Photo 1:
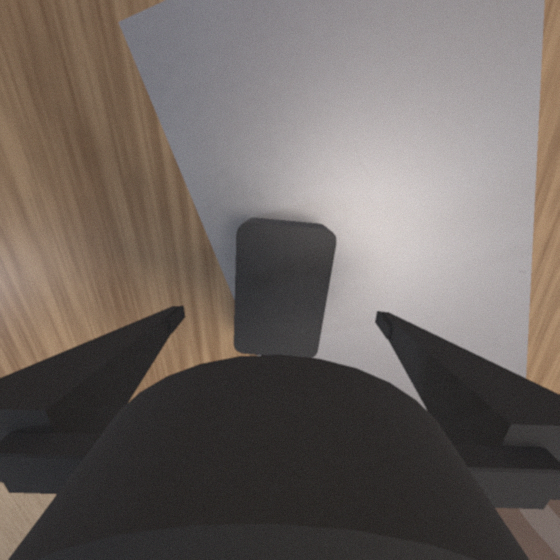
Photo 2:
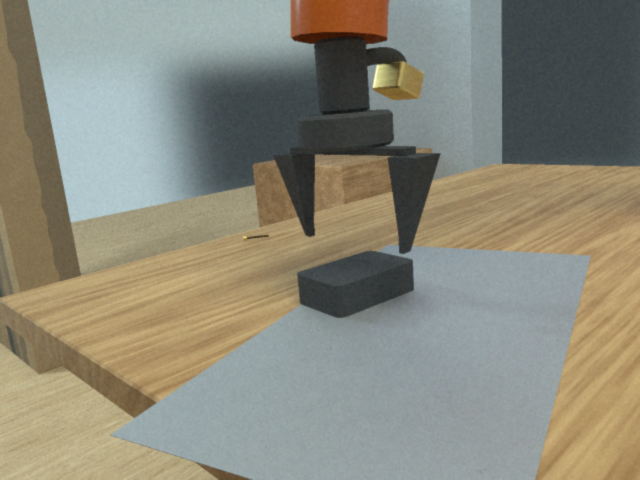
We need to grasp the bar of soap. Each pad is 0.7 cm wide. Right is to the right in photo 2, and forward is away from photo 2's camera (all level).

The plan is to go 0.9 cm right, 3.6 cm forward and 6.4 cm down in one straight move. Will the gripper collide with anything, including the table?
Yes
